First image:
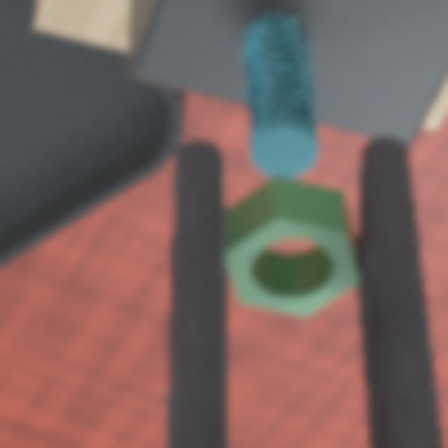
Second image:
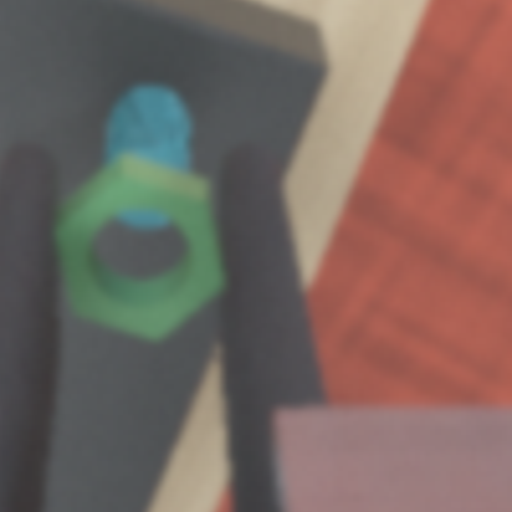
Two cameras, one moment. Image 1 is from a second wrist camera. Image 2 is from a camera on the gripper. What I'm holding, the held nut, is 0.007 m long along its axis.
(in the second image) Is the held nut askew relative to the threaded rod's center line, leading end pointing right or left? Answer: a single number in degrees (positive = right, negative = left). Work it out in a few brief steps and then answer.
Leading end at (141, 233)
10 mm back along its center line: (139, 271)
If it were straight, that would be at (138, 275)
The difference has a component of 0.8 px right
At about 12.32 px/mm, that's 0.8 / 12.32 = 0.1 mm
Its rear end leans asin(0.1 / 10) = 1° that way, so its leading end points left
Answer: -1
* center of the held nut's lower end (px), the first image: (289, 223)
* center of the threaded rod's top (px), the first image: (284, 153)
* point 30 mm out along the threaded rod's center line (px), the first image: (299, 349)
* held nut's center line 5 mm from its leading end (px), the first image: (291, 257)
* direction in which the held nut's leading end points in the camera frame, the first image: [-0.03, -0.68, 0.74]
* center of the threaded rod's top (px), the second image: (144, 189)
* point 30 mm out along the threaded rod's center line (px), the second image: (135, 313)
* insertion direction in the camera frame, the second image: [0.02, -0.33, 0.95]
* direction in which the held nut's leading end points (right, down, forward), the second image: [0.01, -0.29, 0.96]
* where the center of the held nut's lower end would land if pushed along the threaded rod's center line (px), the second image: (144, 190)
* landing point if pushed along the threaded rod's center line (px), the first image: (284, 153)
